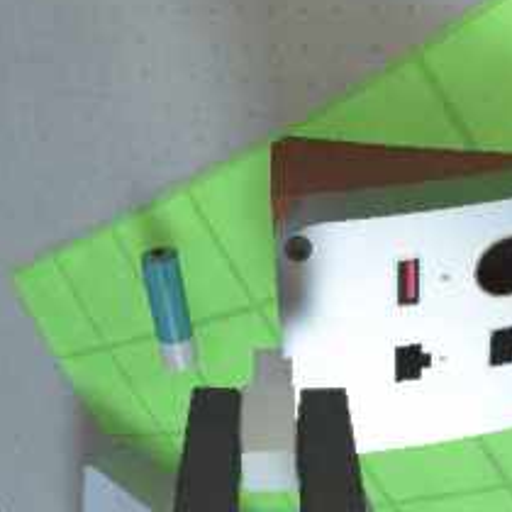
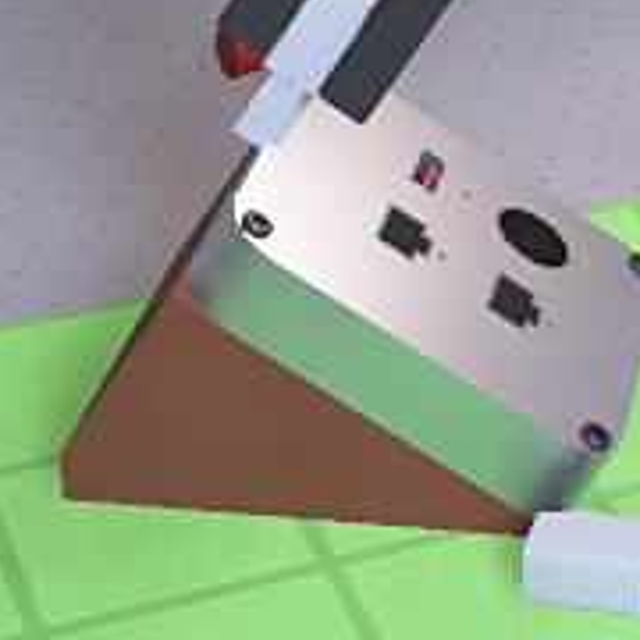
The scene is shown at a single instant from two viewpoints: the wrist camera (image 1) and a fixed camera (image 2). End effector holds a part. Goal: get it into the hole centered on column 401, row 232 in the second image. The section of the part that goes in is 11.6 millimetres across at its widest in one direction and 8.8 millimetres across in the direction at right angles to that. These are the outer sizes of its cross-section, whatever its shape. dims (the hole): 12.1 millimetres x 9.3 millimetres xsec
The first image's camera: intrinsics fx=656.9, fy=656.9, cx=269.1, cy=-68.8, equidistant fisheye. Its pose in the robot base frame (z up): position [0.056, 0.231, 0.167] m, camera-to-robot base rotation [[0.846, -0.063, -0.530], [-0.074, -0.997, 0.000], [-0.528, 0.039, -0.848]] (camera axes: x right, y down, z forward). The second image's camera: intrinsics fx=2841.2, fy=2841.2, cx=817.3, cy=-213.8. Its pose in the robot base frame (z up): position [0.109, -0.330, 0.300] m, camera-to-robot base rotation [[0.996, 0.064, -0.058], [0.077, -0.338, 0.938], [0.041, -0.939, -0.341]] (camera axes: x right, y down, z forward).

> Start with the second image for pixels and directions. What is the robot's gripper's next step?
Move the part 33.0 mm right and 1.2 mm toward the camera. Then slide it straight in.
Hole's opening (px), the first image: (407, 363)
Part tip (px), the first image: (269, 365)
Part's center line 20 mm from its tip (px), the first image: (269, 419)
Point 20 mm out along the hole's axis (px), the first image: (424, 414)
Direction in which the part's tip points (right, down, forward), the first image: [0.00, 0.00, 1.00]
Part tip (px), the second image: (255, 126)
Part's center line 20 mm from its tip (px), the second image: (311, 46)
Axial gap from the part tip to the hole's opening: 0.2 mm
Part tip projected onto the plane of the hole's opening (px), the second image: (255, 127)
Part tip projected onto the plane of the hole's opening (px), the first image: (269, 365)
